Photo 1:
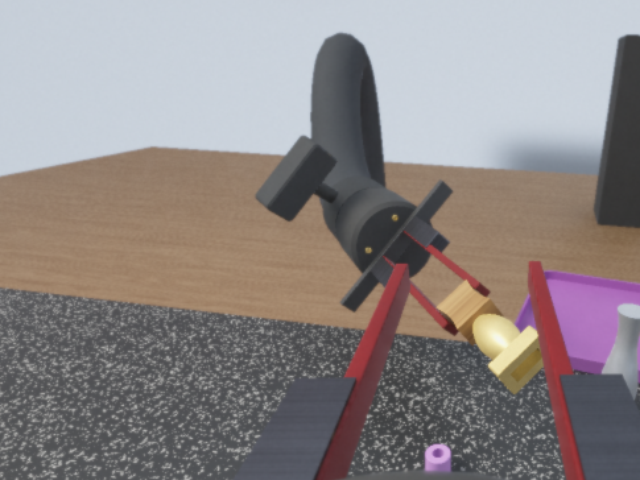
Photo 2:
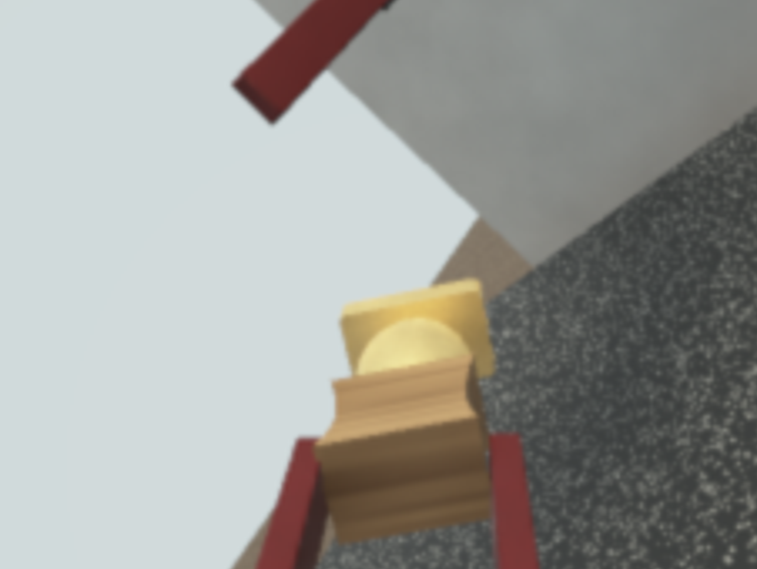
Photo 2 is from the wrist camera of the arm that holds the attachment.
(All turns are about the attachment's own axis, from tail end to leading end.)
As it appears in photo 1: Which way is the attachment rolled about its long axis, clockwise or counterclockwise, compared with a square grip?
clockwise
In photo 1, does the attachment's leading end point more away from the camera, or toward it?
toward
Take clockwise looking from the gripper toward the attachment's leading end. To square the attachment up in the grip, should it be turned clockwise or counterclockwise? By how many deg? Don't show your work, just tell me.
clockwise, 9.9 degrees
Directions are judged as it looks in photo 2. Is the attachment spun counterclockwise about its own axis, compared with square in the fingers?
yes
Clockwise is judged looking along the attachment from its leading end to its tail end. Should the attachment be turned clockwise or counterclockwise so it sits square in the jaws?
counterclockwise
